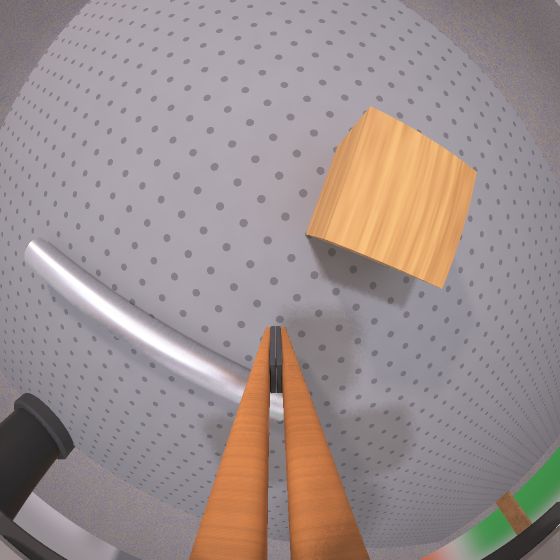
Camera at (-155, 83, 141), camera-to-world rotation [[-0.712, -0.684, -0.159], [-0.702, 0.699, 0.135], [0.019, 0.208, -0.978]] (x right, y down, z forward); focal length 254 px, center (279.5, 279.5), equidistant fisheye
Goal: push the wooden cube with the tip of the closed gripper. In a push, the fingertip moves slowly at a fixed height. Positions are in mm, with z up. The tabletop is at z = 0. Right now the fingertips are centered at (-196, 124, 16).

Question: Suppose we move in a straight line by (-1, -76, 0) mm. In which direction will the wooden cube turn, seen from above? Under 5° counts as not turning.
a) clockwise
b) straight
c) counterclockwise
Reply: c
